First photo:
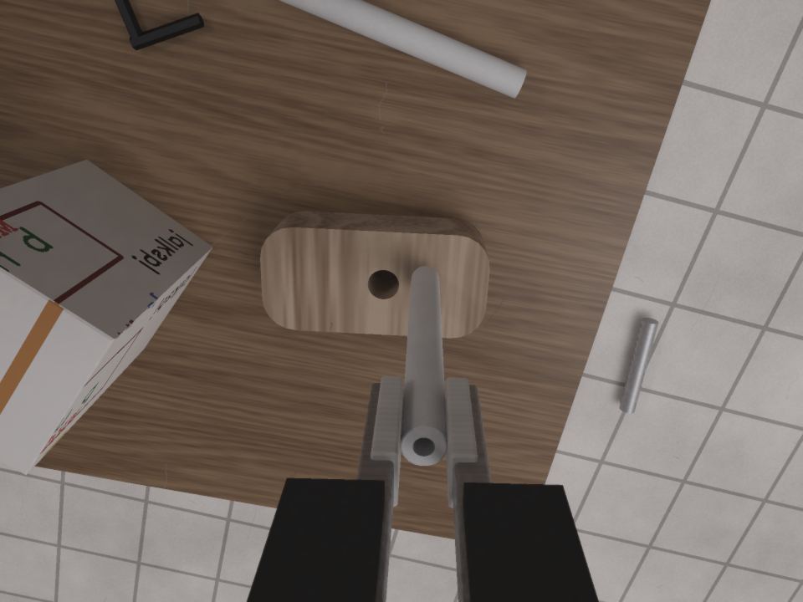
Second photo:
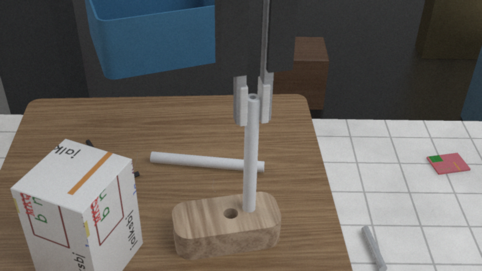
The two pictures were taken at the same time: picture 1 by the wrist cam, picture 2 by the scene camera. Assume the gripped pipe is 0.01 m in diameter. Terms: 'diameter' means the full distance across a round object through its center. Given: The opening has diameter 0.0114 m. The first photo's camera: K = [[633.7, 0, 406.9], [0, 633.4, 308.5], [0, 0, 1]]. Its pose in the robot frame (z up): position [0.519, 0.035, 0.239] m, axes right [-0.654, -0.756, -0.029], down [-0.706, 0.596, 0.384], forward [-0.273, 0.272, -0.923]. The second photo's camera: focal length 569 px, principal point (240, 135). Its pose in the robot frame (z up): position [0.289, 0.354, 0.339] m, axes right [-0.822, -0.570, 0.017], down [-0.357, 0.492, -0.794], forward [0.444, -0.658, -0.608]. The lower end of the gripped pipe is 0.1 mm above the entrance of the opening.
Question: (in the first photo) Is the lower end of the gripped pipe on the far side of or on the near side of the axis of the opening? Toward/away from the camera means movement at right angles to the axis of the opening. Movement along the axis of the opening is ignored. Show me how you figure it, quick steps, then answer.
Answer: The first photo: leading end at (425, 279), opening at (383, 284)
The second photo: leading end at (248, 207), opening at (230, 213)
Let g be the gap along the axis, d the offset away from the first photo's camera, and s the offset to the right in the first photo
s ≈ 14.9 mm
In the first photo it looks -4.8 mm out along the axis: 0.35 g + 0.93 d - 0.09 s = -4.8
In the second photo it looks 4.4 mm out along the axis: 0.7 g - 0.7 d + 0.11 s = 4.4
Solving: g = 0.2 mm, d = -3.8 mm
Answer: Near side
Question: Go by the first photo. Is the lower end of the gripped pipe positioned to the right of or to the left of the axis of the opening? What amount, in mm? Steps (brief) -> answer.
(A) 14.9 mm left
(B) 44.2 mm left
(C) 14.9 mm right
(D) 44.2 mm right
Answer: Leading end at (425, 279), opening at (383, 284)
Gap along the axis ≈ 0.1 mm
Pushed straight in, it lands at (425, 278)
Its miss has a component of 41.2 px right
Scale that way ≈ 2.76 px/mm
Offset = 41.2 / 2.76 = 14.9 mm
Answer: C
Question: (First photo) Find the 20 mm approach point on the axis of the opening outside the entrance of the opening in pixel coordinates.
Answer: (379, 305)
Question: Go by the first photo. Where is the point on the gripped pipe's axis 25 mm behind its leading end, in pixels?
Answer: (425, 305)
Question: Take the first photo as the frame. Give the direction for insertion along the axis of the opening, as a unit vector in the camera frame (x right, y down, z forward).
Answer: [0.03, -0.38, 0.92]
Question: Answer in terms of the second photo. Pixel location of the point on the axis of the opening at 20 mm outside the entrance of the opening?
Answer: (230, 194)
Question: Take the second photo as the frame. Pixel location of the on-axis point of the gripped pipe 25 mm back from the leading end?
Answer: (249, 184)
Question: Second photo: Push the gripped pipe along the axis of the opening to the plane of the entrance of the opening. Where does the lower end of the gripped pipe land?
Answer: (248, 208)
